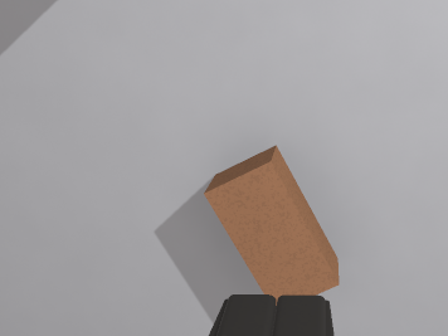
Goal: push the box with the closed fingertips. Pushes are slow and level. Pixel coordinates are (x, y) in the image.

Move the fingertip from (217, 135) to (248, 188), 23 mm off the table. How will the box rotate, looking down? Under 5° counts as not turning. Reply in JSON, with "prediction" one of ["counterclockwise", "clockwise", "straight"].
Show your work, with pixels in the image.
In the image, it goes mostly down.
The center of mass is at (275, 228). Projected to the push's height, it's at (274, 233).
The push's line passes through the center of mass.
Pushing down, through the center of mass, slides it with almost no turn.
Answer: {"prediction": "straight"}
